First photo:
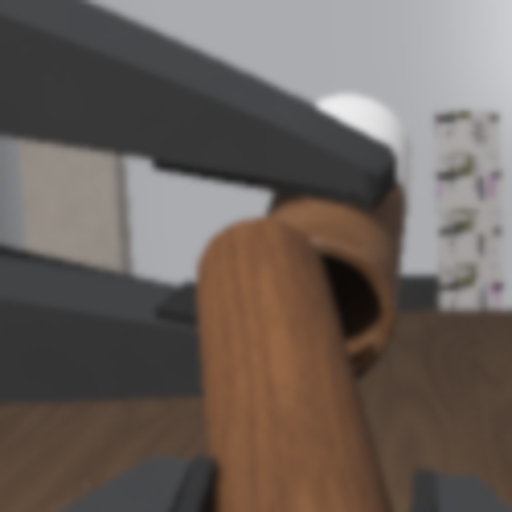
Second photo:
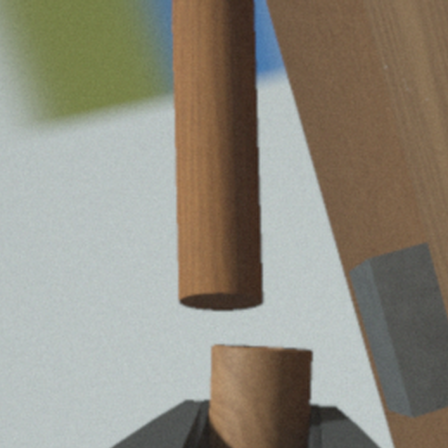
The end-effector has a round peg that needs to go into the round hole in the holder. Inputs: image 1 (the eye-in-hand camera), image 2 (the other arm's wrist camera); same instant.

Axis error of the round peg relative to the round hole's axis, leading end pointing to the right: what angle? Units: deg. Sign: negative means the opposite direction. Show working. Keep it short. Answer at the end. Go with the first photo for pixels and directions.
Leading end at (260, 279)
50 mm back along its center line: (286, 426)
If it were straight, that would be at (209, 451)
The difference has a component of 68.5 px to the right
At about 8.66 px/mm, that's 68.5 / 8.66 = 7.9 mm
Its tail end leans asin(7.9 / 50) = 9° that way, so its leading end points to the left
Answer: -9
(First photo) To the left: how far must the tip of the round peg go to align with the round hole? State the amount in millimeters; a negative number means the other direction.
-9.2
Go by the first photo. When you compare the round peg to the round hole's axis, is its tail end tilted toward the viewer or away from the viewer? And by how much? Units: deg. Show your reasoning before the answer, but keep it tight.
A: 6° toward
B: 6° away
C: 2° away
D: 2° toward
Leading end at (260, 279)
50 mm back along its center line: (286, 426)
If it were straight, that would be at (209, 451)
The difference has a component of 39.2 px toward the viewer
At about 7.38 px/mm, that's 39.2 / 7.38 = 5.3 mm
Its tail end leans asin(5.3 / 50) = 6° that way, so its leading end points away from the viewer
Answer: A
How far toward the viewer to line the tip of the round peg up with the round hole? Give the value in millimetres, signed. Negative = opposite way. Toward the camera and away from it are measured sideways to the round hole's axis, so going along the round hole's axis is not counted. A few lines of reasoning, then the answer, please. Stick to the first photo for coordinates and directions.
The first photo: leading end at (260, 279), round hole at (317, 313)
The second photo: leading end at (221, 302), round hole at (262, 347)
Let g be the gap along the axis, d the offset away from the first photo's camera, and s the offset to the right in the first photo
s ≈ -9.2 mm
In the first photo it looks -2.9 mm out along the axis: 0.43 g + 0.9 d + 0.04 s = -2.9
In the second photo it looks 9.4 mm out along the axis: 1.0 g - 0.01 d + 0.02 s = 9.4
Solving: g = 9.5 mm, d = -7.4 mm
Answer: -7.4
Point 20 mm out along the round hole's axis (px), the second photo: (266, 260)
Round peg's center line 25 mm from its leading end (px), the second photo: (218, 192)
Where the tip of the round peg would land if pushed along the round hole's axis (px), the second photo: (220, 345)
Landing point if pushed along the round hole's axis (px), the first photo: (268, 253)
